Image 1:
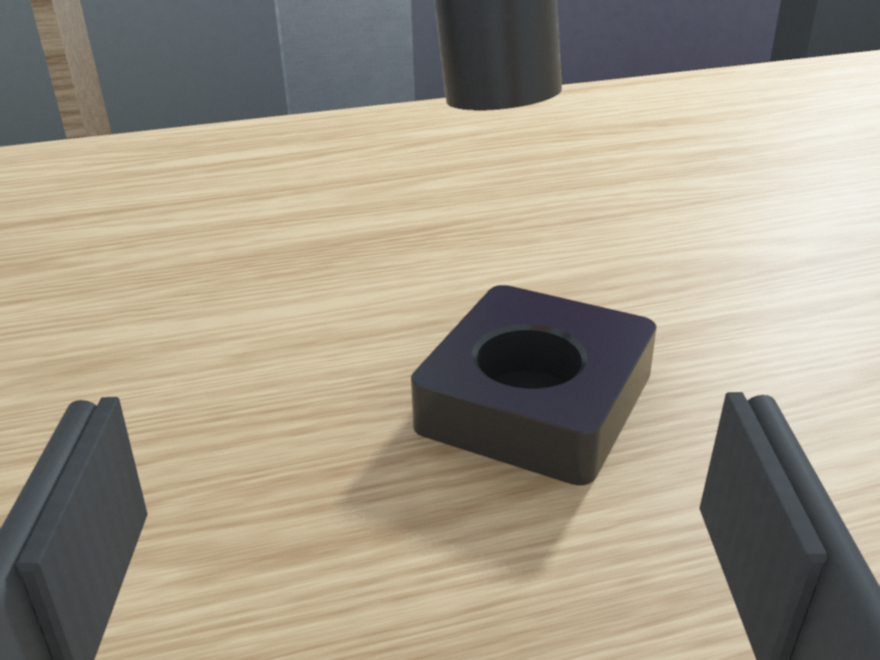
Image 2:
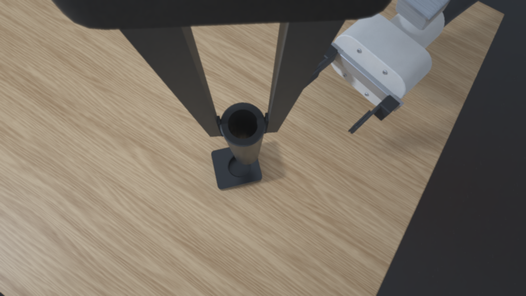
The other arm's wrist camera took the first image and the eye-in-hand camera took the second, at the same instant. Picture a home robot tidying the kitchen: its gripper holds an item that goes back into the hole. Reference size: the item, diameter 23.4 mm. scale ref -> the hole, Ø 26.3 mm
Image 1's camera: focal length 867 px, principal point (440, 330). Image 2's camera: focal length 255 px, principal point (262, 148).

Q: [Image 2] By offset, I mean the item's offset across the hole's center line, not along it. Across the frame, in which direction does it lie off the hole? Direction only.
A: right
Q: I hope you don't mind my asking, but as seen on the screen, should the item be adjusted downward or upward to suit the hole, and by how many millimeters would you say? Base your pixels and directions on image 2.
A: Upward, 2.1 mm
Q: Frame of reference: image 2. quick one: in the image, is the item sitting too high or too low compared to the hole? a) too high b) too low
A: b
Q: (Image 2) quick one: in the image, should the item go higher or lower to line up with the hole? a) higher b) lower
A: a
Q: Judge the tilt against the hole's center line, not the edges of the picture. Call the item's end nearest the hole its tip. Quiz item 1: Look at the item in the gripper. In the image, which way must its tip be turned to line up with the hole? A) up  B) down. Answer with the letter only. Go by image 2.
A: B
